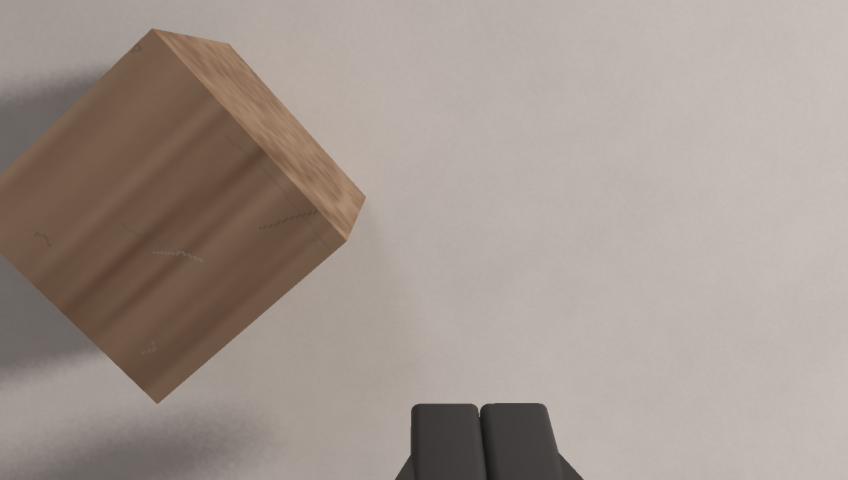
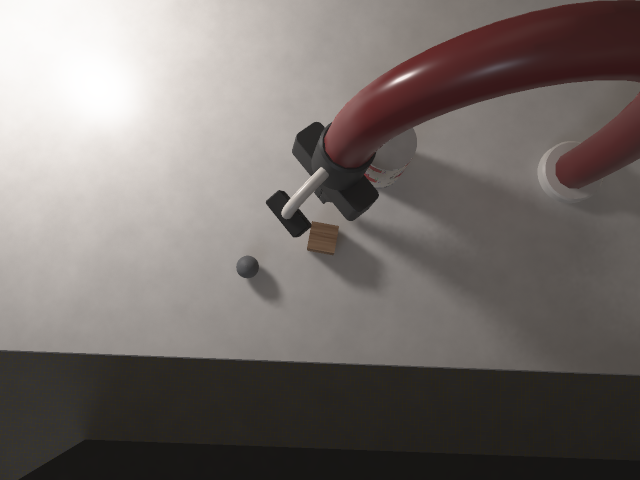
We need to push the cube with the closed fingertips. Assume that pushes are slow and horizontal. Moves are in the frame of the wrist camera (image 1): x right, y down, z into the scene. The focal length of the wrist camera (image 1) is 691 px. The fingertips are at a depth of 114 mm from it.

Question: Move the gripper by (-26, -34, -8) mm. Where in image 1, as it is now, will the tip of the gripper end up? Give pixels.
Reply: (309, 218)

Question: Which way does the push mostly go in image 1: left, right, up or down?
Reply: up

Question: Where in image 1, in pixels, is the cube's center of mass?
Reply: (197, 204)

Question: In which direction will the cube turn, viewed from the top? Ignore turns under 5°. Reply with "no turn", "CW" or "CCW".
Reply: CCW
